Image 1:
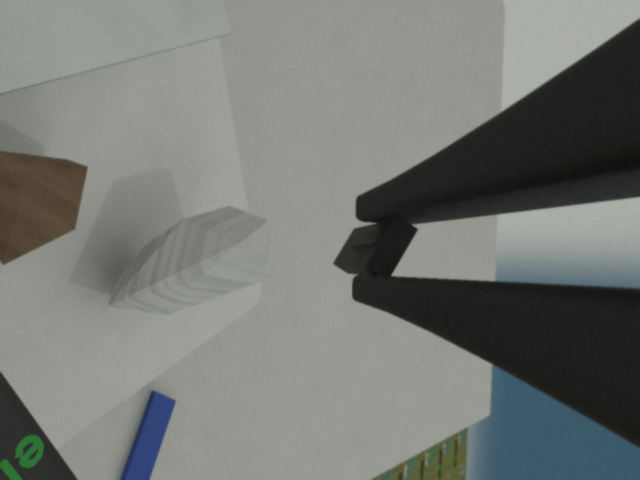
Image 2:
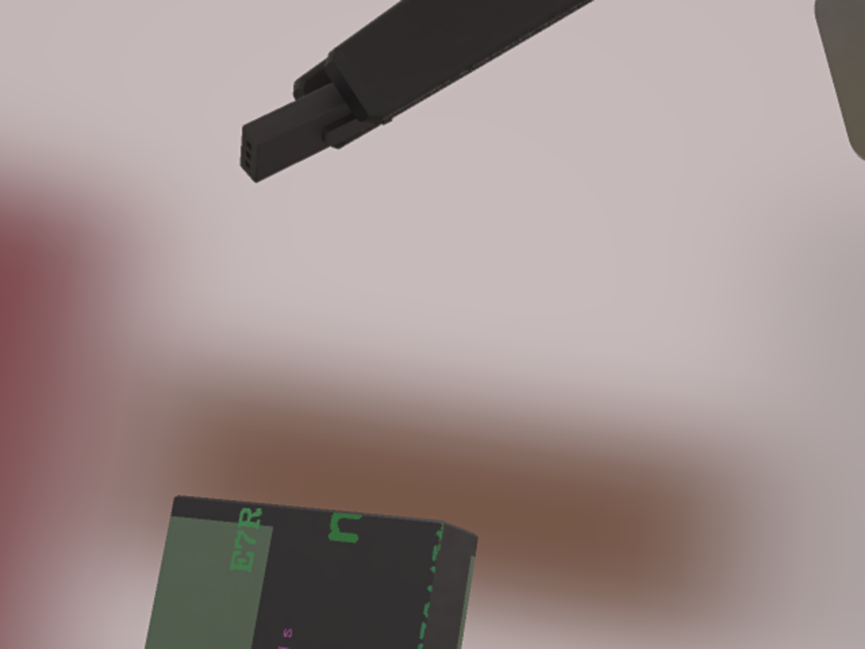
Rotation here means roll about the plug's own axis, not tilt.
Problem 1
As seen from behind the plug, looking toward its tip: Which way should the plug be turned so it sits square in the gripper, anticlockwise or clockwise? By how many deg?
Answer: Anticlockwise, 29.1°
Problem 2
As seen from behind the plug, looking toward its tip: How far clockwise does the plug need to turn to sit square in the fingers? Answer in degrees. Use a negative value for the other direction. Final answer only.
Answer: -29.1
